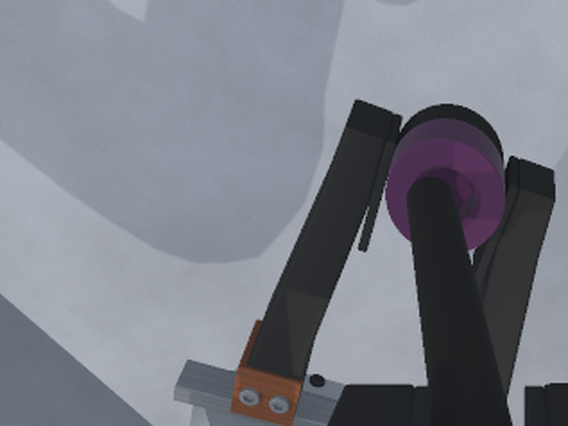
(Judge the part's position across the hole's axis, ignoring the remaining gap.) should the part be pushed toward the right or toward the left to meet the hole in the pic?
toward the right

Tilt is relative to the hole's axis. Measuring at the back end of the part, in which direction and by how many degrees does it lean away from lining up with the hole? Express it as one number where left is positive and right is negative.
-6°

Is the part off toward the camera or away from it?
toward

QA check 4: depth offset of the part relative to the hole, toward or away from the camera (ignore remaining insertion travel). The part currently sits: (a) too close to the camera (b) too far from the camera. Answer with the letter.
a

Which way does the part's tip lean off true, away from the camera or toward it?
Away

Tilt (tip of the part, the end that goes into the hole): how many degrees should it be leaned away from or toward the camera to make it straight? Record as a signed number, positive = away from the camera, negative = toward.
-5°

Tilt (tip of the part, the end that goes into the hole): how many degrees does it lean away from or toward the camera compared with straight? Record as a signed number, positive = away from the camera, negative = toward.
5°
